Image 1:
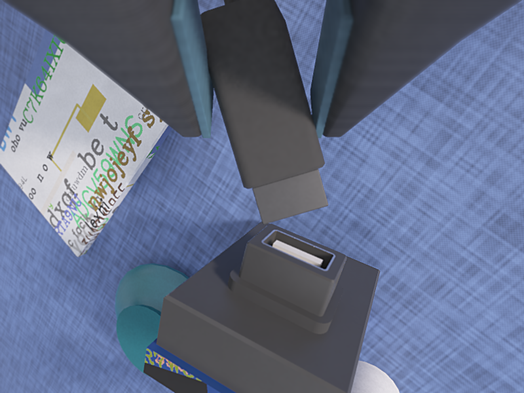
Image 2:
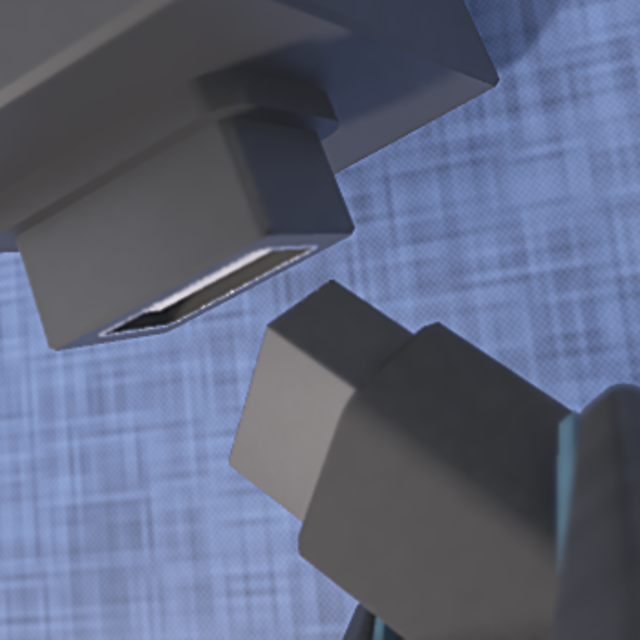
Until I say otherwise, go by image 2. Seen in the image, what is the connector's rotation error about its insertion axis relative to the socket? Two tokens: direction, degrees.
anticlockwise 24.0
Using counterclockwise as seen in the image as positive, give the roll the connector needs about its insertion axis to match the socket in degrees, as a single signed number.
-24.0
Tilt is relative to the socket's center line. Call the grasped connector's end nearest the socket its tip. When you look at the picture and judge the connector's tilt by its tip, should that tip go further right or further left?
The tip should go further right.
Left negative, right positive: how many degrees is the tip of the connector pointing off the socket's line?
-29.5°
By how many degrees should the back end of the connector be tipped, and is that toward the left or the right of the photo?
29.5°, toward the left.
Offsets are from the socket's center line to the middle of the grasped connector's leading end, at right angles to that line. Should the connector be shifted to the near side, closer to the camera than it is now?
No
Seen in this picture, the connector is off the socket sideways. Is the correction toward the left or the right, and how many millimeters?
Toward the left, 2.6 mm
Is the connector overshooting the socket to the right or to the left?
right
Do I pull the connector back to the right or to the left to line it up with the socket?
left
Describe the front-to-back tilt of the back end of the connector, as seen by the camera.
Leaning toward the camera
